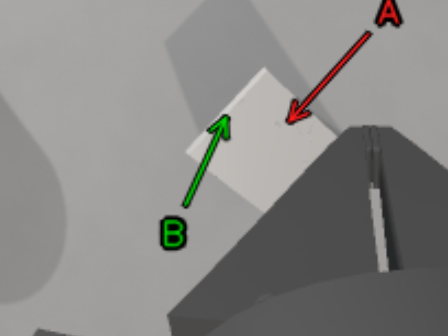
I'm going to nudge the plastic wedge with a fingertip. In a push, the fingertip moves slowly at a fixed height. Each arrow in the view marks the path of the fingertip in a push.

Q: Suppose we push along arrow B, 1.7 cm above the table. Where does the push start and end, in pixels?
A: From (185, 205) to (225, 118)

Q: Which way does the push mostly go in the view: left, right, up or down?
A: up

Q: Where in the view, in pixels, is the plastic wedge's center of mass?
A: (265, 143)

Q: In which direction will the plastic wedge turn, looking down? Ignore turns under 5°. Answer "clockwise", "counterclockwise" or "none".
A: clockwise
